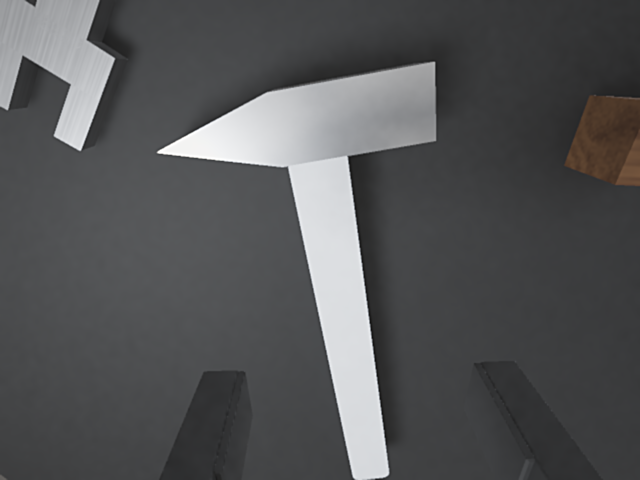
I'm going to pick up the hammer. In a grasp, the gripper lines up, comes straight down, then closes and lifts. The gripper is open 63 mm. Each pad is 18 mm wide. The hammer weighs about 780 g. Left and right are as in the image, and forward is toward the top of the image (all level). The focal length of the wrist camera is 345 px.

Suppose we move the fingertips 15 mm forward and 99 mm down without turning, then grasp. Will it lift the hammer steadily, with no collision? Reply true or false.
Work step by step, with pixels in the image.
Open fingertips: [277, 215] and [397, 211]
Their height above the table: 12 mm
Way in: clear.
The fingers overlap it by 11 mm from their tips.
Width at the pads: 30 mm
Once gripped, the pads press on it about 10° from head-on.
Weight: about 780 g
Center of mass: [324, 156], 30 mm horizontally from the middle of where it's gripped
That's more twist than the pads can resist.
Answer: false

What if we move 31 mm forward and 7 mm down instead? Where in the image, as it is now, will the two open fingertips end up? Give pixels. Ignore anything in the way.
[243, 289] and [478, 281]

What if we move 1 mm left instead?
[246, 393] and [464, 385]

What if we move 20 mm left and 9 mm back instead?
[183, 415] and [394, 408]

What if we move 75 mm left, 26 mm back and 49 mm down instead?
[104, 343] and [245, 338]
